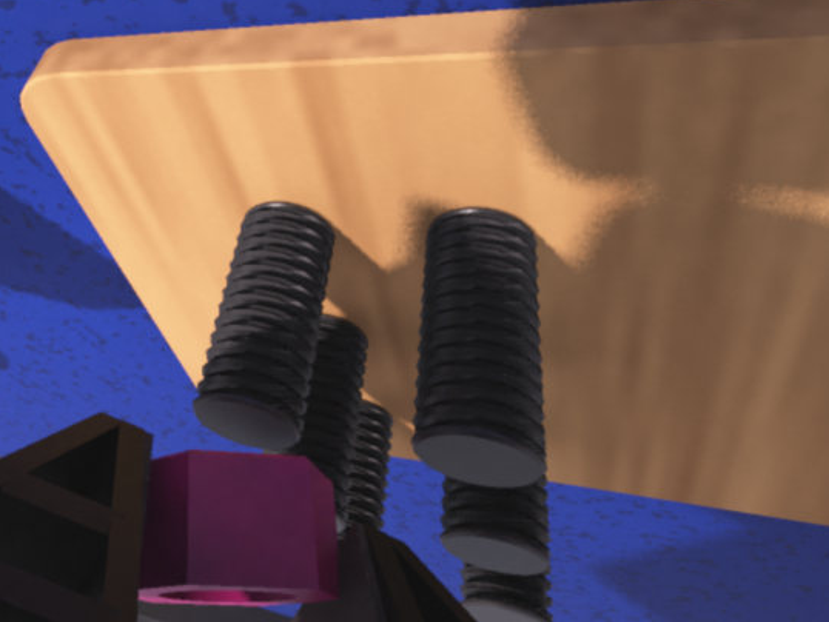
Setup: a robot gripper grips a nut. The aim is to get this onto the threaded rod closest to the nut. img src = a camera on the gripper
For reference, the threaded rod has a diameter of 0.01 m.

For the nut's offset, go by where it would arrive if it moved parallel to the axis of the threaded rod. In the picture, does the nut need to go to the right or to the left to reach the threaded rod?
It needs to go to the right.

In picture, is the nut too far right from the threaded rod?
No

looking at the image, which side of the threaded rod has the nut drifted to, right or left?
left

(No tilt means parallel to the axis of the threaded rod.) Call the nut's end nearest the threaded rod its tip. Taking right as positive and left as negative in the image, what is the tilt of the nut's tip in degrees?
-15°

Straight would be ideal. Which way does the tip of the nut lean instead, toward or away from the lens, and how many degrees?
Toward the lens, 6°

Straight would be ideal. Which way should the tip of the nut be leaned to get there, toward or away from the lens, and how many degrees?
Away from the lens, 6°
